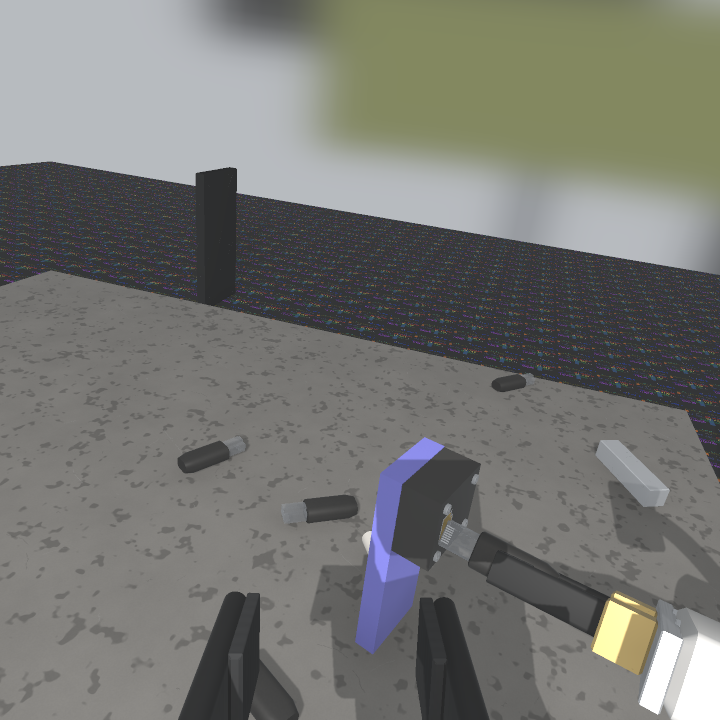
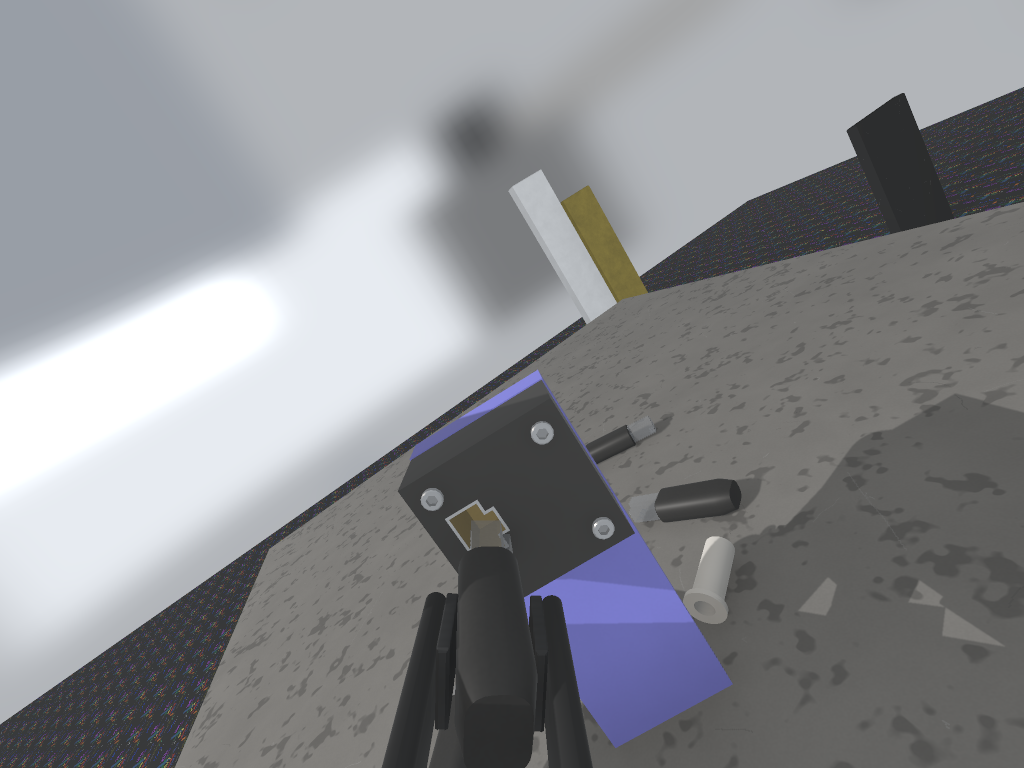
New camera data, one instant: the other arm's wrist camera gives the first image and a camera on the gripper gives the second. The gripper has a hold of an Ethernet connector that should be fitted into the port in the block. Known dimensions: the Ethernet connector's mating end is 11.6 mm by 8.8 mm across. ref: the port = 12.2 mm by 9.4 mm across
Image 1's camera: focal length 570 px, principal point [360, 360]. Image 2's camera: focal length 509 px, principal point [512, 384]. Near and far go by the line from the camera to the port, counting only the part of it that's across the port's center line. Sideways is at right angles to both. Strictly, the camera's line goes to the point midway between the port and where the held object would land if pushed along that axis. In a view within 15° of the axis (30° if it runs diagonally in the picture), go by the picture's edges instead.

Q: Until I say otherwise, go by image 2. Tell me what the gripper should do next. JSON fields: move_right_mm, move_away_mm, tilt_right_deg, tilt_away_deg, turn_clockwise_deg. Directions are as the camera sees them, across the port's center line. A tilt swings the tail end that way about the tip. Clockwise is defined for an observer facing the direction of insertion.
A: {"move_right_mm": -1.8, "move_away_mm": -2.5, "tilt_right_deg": -3, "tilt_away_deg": 0, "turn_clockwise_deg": -34}
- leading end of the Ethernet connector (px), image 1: [444, 532]
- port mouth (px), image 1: [445, 526]
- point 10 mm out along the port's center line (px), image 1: [465, 537]
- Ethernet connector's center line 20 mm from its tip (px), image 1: [486, 554]
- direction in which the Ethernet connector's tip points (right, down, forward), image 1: [-0.83, -0.34, 0.45]
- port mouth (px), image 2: [477, 532]
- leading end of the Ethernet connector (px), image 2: [485, 543]
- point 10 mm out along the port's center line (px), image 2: [476, 556]
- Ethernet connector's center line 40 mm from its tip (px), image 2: [494, 681]
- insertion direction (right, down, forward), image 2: [-0.04, -0.21, 0.98]
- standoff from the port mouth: 0.4 mm
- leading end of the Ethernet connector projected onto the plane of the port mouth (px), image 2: [485, 542]
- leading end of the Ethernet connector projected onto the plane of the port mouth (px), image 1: [444, 531]
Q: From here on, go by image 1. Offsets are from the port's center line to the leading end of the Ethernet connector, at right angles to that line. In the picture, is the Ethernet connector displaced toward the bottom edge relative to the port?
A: Yes
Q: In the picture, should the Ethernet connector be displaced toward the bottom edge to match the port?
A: No
